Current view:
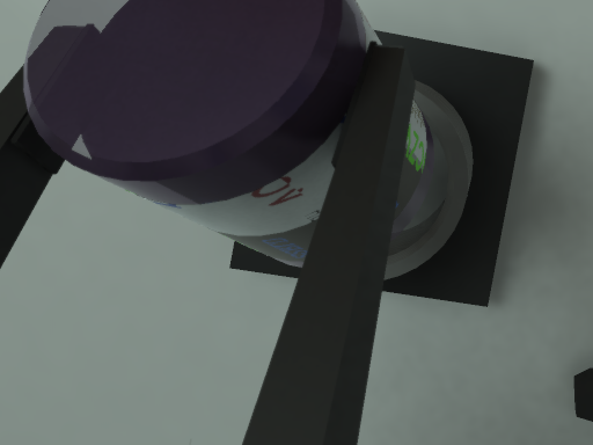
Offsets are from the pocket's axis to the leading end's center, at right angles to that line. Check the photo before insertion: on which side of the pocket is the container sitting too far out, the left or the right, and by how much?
The right, 2 mm
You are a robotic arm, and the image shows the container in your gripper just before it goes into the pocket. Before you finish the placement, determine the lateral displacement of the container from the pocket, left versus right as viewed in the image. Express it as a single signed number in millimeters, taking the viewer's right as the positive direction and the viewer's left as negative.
+2 mm
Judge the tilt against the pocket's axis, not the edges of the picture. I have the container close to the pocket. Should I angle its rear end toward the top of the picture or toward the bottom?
Bottom
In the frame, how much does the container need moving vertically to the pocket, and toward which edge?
10 mm, toward the bottom edge
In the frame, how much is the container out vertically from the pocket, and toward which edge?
10 mm, toward the top edge
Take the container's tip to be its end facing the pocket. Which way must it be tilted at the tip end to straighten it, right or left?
left
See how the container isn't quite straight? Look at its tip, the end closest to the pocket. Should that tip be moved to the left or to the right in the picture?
Left
